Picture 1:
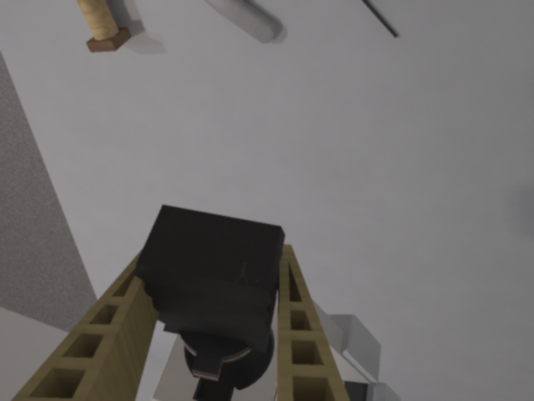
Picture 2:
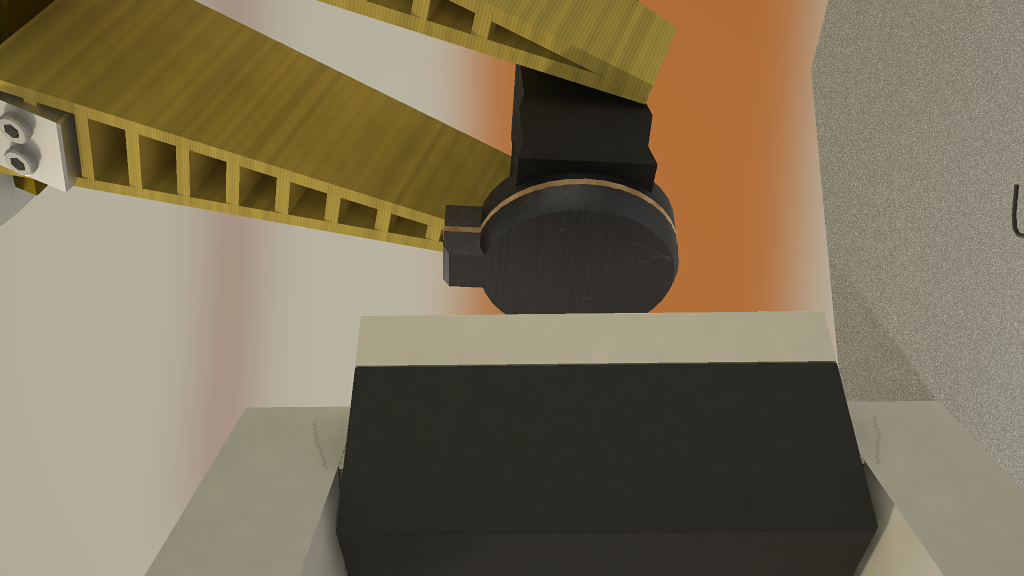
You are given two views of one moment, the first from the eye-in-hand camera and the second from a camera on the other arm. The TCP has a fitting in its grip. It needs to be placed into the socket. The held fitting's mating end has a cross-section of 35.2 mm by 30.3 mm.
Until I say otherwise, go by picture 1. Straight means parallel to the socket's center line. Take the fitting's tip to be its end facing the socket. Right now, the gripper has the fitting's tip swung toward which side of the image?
Left
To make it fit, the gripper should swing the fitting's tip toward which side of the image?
Right
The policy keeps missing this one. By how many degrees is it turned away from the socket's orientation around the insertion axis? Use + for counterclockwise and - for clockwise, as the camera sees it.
4°
